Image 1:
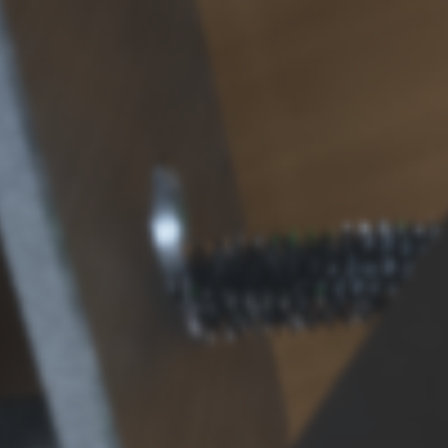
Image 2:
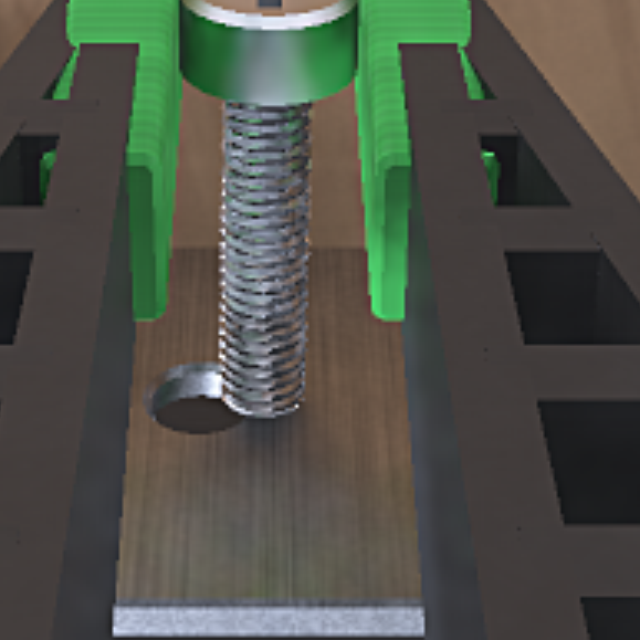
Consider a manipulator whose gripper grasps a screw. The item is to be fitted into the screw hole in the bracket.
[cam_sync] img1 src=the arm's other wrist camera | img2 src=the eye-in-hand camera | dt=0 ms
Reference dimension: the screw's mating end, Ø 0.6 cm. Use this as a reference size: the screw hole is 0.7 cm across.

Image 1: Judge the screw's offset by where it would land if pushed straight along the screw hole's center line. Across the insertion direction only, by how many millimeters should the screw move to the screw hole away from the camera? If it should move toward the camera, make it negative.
-2.1 mm

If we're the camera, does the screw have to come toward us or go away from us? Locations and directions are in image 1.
toward us

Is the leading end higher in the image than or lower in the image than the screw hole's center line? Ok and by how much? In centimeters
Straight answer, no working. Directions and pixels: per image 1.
lower, 0.37 cm
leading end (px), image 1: (192, 293)
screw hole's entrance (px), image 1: (172, 228)
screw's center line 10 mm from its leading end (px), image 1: (373, 272)
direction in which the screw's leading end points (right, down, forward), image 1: [-0.99, 0.11, -0.04]
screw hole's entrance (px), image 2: (200, 397)
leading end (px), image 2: (262, 394)
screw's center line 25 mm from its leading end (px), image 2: (268, 68)
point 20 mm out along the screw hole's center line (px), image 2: (195, 146)
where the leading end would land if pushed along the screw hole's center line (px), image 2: (262, 397)
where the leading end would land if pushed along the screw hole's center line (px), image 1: (188, 294)

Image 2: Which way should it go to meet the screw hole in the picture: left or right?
Left

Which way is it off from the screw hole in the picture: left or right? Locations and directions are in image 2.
Right
